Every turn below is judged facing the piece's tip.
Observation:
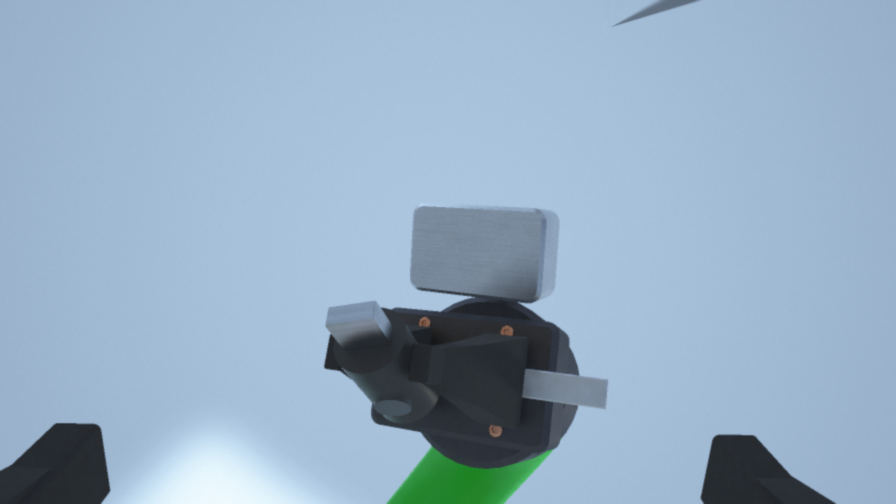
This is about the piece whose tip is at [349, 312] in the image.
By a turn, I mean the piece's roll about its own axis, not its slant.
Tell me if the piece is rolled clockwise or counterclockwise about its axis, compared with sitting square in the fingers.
Counterclockwise
